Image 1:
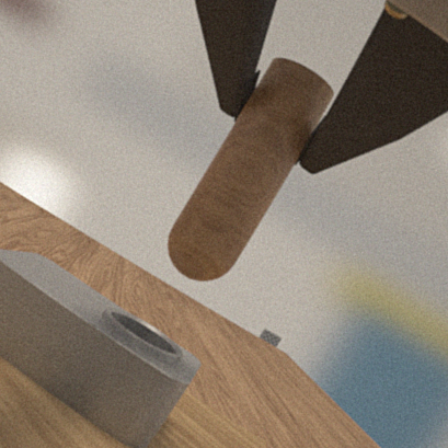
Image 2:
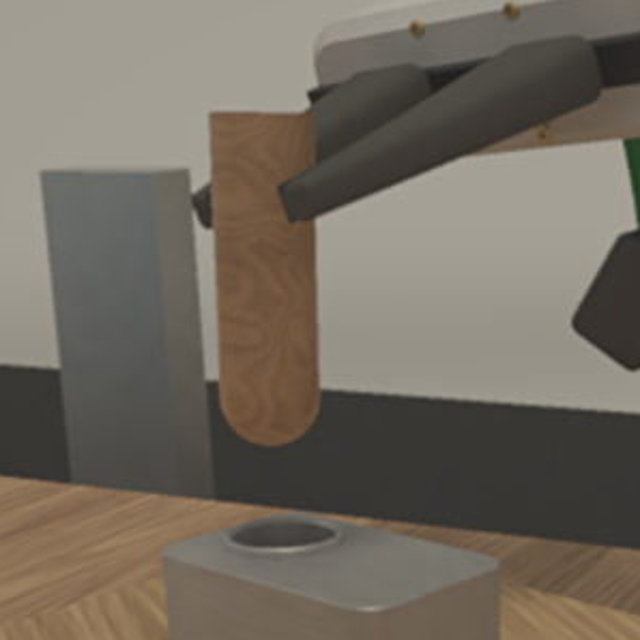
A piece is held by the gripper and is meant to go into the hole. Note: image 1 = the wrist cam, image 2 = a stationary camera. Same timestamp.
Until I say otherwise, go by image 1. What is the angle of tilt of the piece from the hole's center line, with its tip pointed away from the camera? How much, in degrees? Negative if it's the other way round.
2.4

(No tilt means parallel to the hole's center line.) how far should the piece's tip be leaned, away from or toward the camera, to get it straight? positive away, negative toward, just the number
-2.4°

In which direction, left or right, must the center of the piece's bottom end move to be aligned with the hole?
left

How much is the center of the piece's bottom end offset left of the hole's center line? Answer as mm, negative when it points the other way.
-1.6

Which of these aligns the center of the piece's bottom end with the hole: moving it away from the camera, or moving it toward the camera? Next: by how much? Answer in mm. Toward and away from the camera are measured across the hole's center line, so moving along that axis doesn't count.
0.7 mm toward
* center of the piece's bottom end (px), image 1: x=184, y=275
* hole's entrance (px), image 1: x=145, y=330
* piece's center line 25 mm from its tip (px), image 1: x=223, y=212
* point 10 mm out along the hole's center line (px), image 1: x=160, y=306
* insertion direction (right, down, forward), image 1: [-0.52, 0.85, 0.02]
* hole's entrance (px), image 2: x=283, y=532
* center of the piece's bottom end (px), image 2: x=271, y=443
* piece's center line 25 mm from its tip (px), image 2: x=268, y=344
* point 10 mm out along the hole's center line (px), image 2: x=281, y=494
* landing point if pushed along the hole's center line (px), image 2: x=277, y=532
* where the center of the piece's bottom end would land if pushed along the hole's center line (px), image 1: x=149, y=332

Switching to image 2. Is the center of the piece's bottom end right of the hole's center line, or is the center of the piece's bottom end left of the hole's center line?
left

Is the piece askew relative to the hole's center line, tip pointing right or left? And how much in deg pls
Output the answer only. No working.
1.6 degrees left

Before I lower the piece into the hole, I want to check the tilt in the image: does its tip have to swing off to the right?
Yes
